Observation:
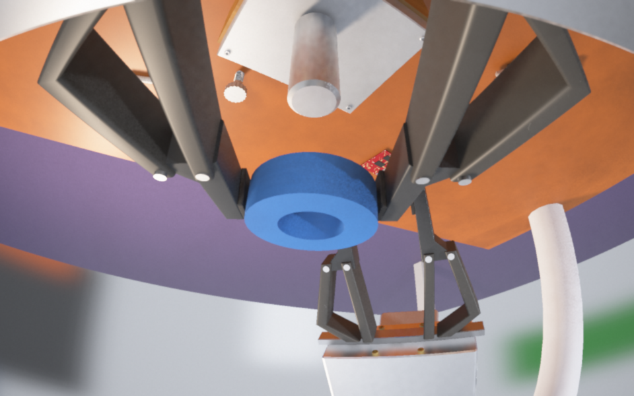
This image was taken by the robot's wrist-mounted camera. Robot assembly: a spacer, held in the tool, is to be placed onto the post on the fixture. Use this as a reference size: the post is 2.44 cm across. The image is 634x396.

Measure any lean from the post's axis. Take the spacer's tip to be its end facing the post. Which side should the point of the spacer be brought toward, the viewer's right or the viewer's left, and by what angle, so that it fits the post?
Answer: The viewer's left, 2.1°
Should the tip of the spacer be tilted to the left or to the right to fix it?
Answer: The tip should be tilted to the left.
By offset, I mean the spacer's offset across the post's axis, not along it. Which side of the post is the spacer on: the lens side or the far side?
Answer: the far side
